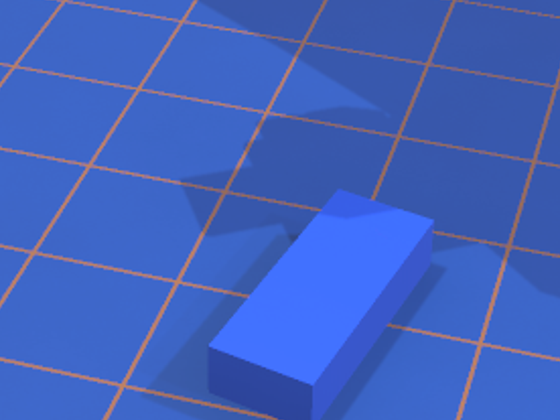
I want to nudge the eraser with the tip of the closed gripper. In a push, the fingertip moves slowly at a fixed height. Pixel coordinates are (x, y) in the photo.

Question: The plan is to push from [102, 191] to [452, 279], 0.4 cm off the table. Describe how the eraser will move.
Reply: It slides, and turns clockwise by about 60° (seen from above).
